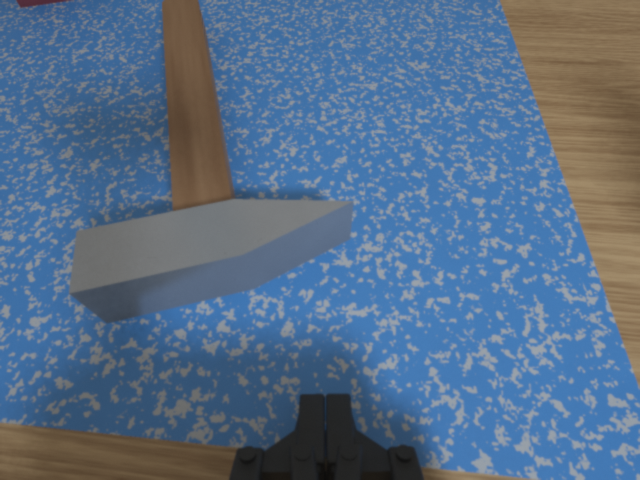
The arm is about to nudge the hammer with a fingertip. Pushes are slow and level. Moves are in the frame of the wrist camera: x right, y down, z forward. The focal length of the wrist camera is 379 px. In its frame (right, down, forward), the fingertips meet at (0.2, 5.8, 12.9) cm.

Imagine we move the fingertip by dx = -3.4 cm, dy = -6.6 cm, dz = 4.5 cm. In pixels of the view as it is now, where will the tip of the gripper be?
(250, 221)

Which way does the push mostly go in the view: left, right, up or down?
up

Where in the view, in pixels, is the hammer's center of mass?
(200, 230)

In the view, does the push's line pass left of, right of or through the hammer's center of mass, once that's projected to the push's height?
Right of it

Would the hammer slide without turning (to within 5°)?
No
